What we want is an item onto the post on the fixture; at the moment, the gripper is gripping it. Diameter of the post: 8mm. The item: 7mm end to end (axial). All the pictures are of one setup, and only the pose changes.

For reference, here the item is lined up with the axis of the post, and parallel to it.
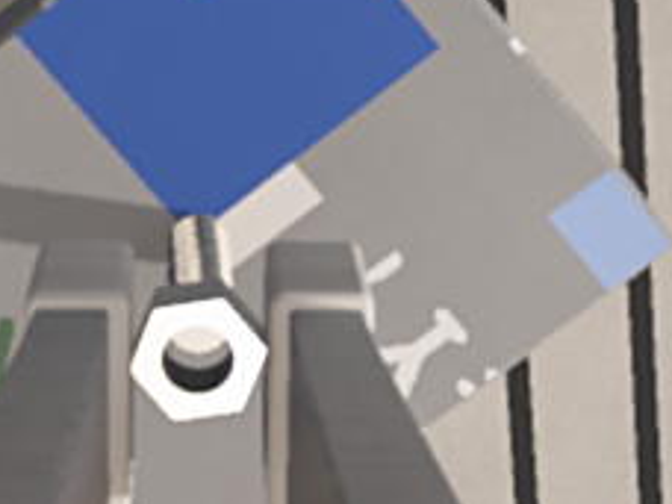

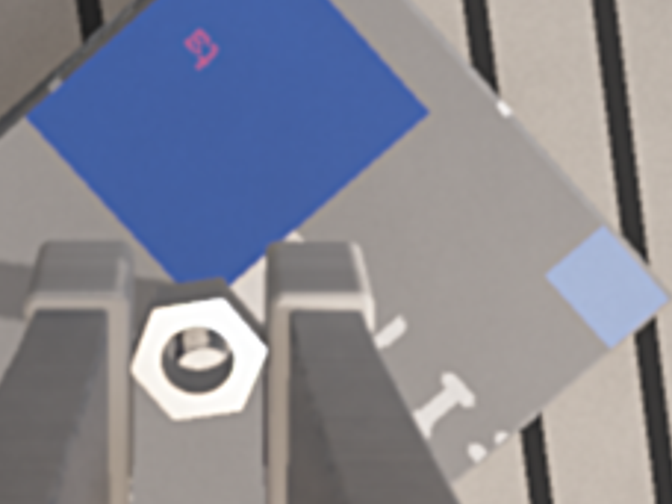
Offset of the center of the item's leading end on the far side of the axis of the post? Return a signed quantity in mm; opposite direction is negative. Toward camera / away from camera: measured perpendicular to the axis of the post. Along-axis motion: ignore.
-8.5
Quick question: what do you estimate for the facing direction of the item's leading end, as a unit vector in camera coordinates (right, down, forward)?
[-0.01, -0.19, 0.98]

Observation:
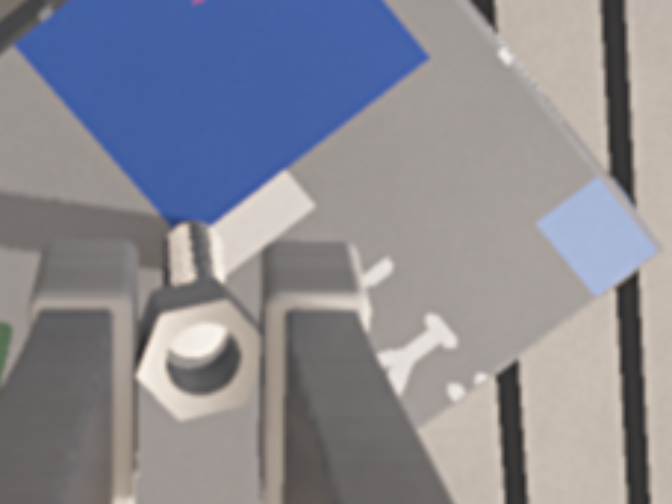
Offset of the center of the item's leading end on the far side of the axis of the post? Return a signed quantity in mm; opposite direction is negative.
-2.4
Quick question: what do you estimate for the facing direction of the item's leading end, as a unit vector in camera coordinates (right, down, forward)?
[-0.20, -0.20, 0.96]

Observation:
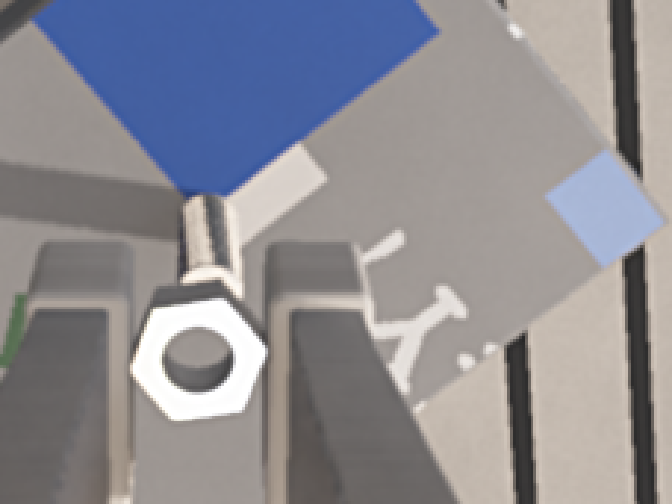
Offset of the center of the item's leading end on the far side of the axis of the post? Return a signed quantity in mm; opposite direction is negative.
0.0
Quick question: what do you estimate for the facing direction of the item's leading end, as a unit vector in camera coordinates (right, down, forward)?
[-0.02, -0.19, 0.98]

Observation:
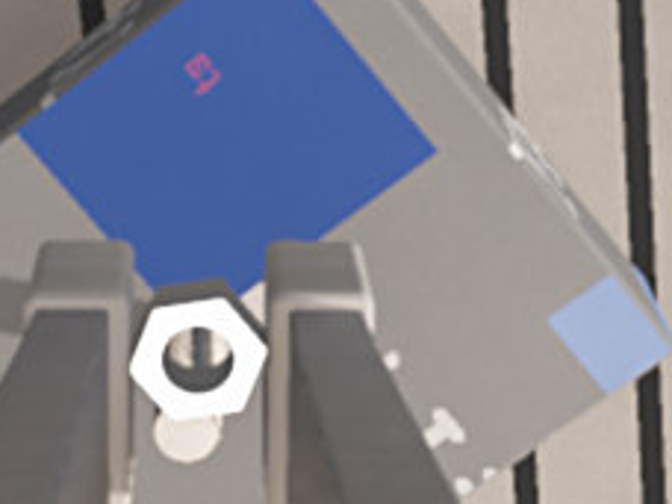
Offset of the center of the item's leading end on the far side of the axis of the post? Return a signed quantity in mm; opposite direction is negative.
-13.3
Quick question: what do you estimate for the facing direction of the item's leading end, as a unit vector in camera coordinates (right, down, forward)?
[-0.01, -0.19, 0.98]

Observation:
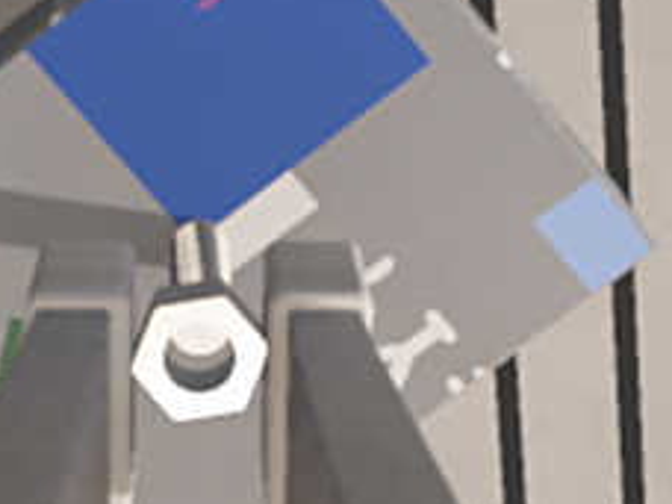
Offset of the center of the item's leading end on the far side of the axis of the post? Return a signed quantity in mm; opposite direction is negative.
-4.6
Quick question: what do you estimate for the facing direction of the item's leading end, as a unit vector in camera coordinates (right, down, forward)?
[-0.04, -0.14, 0.99]

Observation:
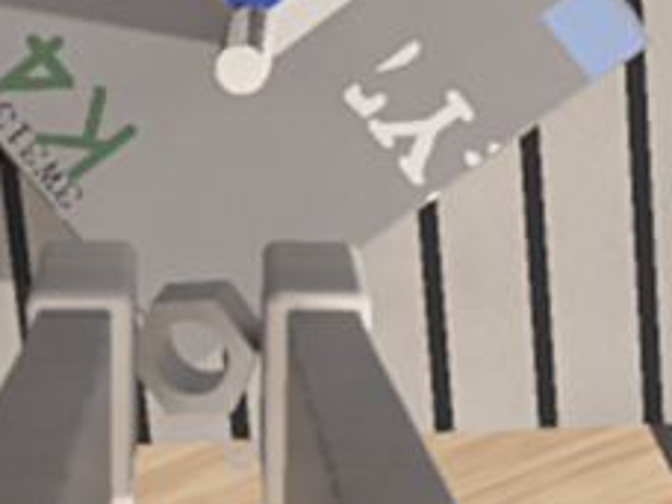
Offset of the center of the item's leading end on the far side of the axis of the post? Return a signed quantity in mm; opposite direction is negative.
+14.3
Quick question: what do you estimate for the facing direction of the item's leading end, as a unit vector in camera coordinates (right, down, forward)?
[0.25, -0.14, 0.96]

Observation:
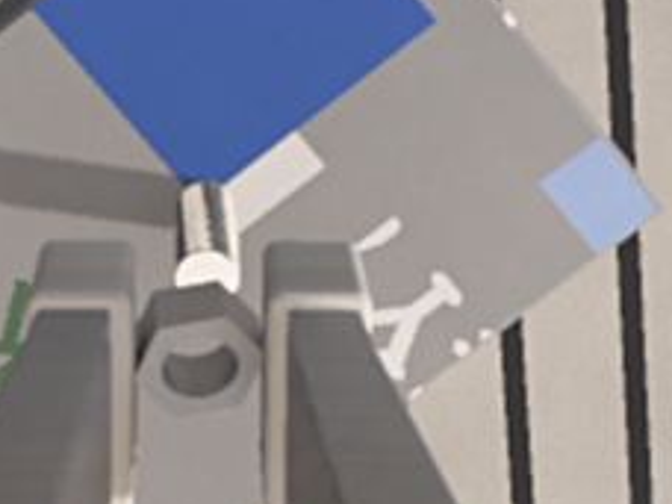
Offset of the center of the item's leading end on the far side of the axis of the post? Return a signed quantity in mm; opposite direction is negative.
-0.1
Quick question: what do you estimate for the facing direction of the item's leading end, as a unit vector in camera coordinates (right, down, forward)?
[-0.11, -0.45, 0.89]
